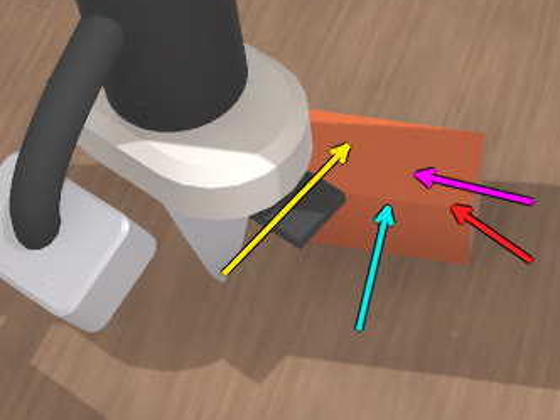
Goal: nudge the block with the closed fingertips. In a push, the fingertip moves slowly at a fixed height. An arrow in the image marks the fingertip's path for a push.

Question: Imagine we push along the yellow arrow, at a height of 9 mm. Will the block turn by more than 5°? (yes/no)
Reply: yes
